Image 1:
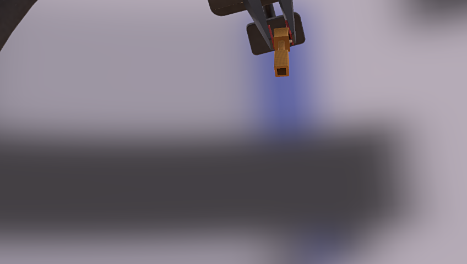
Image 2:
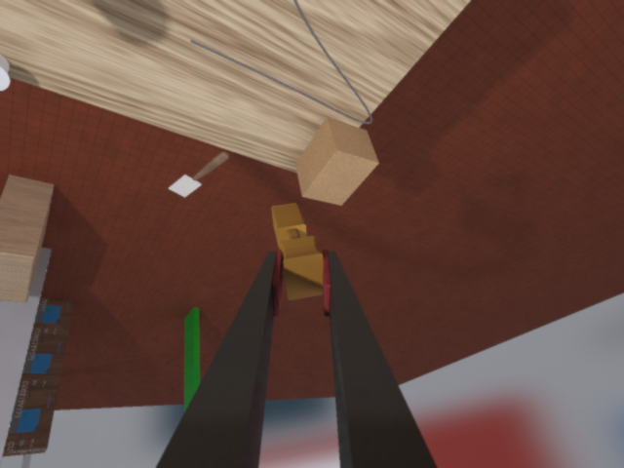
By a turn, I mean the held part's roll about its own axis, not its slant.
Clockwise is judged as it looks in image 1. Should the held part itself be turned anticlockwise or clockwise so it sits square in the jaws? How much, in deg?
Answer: anticlockwise, 4 degrees
